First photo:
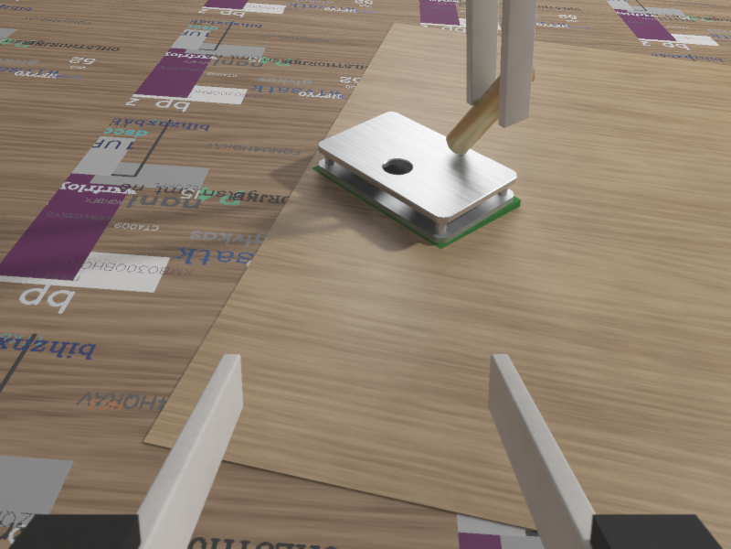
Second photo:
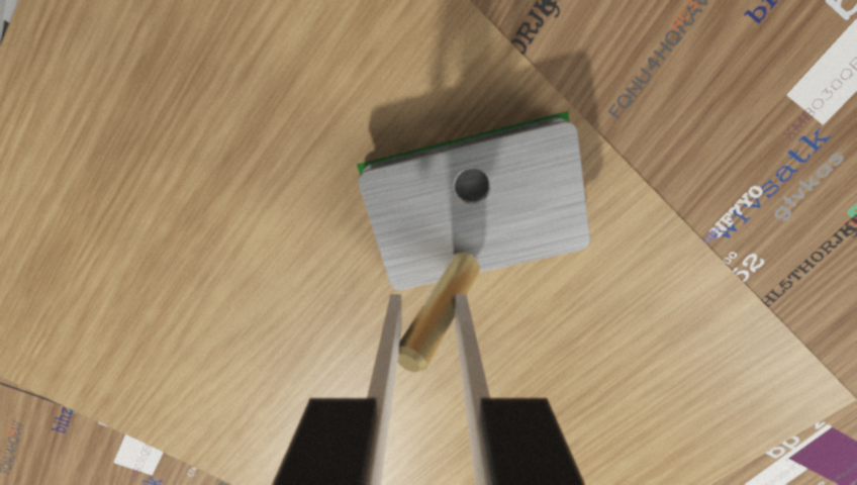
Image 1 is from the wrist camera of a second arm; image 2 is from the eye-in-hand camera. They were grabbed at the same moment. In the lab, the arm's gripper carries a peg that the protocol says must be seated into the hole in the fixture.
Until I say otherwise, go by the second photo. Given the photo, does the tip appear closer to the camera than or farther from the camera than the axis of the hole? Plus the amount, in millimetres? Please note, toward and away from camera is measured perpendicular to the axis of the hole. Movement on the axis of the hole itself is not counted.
Farther, 31.1 mm
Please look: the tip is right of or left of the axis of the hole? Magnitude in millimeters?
Left, 9.6 mm
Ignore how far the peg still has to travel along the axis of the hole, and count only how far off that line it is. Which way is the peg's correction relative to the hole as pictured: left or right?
Right
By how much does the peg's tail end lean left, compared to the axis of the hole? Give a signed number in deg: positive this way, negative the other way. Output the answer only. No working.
+30
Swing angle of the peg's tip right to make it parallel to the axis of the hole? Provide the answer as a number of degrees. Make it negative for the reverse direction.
-30
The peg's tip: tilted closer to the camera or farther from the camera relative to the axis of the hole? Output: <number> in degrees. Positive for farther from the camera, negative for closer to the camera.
-12
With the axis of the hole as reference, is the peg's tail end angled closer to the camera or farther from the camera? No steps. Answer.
Farther
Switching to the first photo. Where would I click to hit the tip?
(454, 146)
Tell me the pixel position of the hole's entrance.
(397, 166)
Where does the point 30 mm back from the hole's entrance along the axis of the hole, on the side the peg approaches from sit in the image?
(399, 109)
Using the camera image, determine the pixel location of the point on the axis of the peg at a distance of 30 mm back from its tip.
(491, 106)
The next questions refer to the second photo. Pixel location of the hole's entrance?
(472, 186)
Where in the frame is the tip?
(467, 261)
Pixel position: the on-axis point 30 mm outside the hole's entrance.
(480, 208)
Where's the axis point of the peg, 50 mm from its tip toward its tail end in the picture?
(415, 350)
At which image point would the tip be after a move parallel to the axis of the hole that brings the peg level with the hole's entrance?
(467, 259)
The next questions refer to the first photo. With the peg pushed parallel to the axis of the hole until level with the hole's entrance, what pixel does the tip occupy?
(454, 151)
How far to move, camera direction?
17.7 mm toward the camera.
